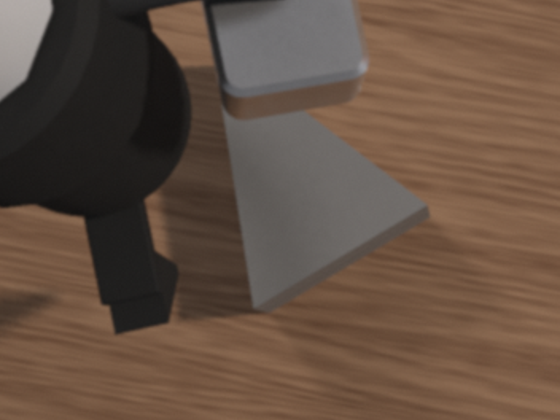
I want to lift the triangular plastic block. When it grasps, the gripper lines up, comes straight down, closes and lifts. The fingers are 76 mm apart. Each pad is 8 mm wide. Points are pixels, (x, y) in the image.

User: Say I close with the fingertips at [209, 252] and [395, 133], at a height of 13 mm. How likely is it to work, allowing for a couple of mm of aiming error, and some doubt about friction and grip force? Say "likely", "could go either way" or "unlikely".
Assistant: likely
